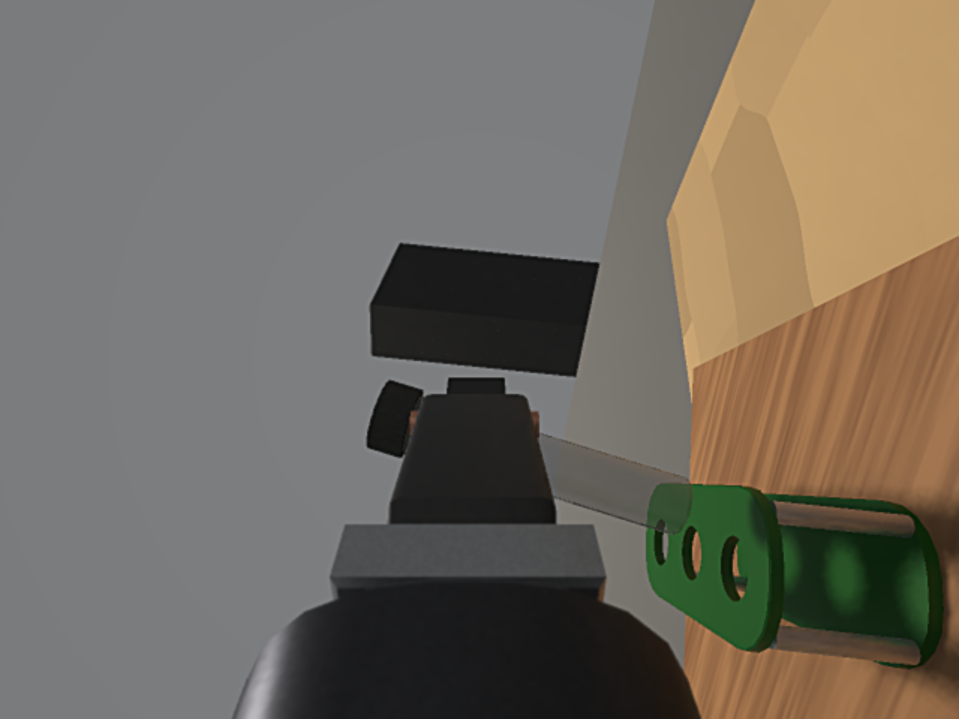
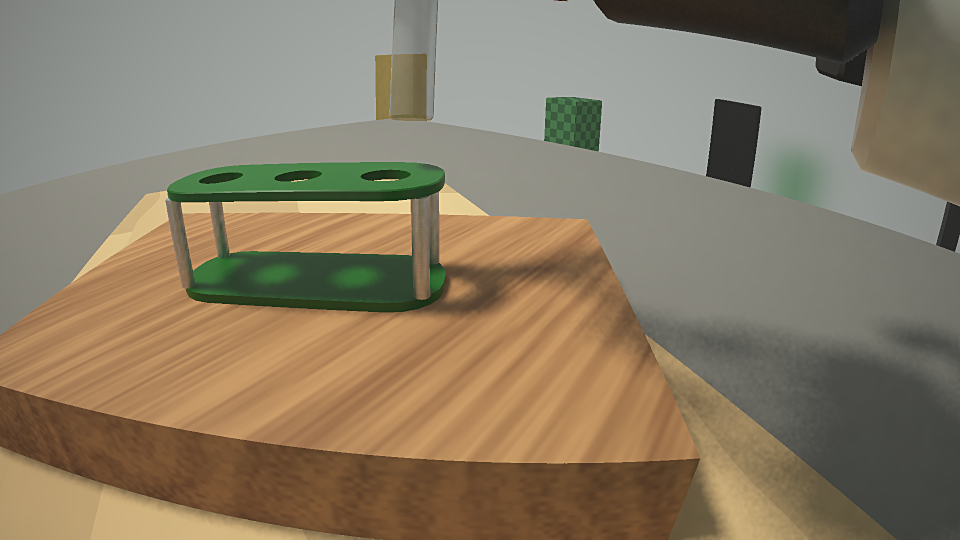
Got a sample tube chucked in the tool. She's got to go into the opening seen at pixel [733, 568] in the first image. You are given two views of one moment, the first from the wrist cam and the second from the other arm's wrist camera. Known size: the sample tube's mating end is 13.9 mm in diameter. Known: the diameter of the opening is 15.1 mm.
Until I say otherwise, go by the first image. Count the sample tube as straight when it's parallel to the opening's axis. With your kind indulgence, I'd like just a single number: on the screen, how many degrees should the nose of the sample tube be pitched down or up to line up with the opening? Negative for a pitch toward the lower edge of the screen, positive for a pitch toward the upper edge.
+11.0°

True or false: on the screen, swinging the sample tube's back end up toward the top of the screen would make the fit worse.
True

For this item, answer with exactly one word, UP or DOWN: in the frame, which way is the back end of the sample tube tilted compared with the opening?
UP

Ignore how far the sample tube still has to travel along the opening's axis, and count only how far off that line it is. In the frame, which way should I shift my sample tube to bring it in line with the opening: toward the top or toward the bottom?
bottom

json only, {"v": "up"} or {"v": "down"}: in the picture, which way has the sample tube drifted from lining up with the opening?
{"v": "up"}

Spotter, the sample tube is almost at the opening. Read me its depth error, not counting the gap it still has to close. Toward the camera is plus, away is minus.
+6.7 mm
